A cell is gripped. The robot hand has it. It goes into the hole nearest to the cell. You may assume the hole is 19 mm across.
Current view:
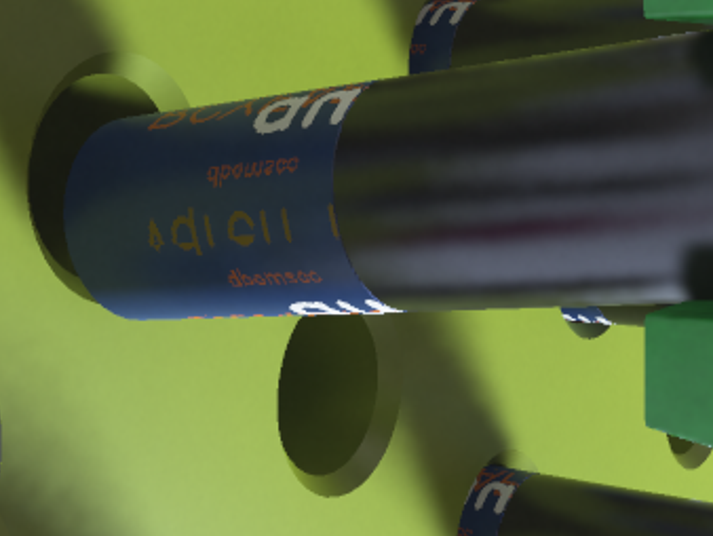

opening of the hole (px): (121, 178)
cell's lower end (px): (134, 218)
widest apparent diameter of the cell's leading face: 202 px
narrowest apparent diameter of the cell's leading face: 140 px
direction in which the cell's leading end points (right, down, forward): [-0.76, 0.10, 0.65]
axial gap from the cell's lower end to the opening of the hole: 1.1 mm
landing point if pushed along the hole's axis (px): (126, 218)
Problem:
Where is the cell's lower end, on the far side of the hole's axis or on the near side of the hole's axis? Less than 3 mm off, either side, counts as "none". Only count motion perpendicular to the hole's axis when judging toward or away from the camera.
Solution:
none
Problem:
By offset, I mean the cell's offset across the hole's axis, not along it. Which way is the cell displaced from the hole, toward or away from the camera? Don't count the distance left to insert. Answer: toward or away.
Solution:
away
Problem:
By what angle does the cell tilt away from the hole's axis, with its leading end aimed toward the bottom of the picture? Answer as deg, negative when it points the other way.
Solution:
6
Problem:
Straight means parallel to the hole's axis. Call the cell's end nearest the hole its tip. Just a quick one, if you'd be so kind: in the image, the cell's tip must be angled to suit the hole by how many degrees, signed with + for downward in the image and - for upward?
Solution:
-6°
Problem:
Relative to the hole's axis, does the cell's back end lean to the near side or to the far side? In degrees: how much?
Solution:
1° to the near side
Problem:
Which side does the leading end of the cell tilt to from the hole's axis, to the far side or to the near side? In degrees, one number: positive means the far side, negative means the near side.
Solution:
1
